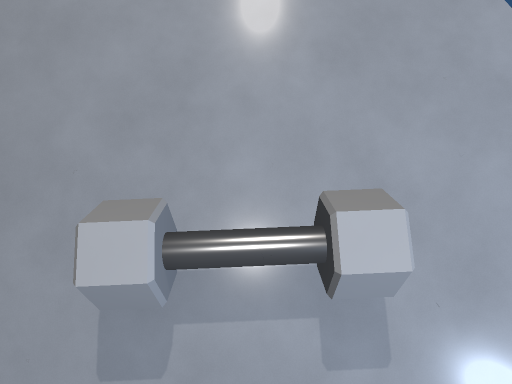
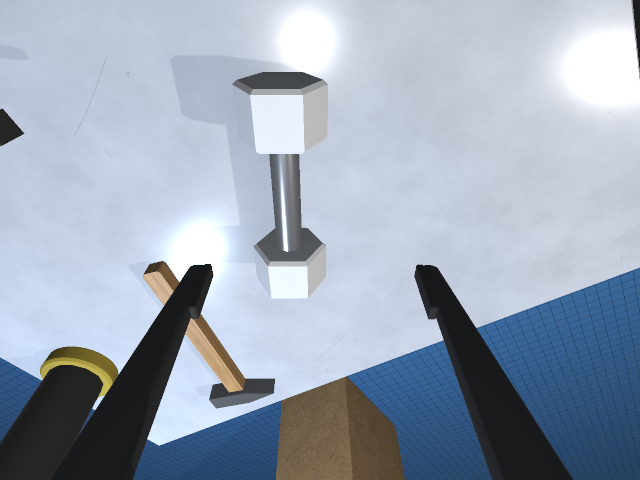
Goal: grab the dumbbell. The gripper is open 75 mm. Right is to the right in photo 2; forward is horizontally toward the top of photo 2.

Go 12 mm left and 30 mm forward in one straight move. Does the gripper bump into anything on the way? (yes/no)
no
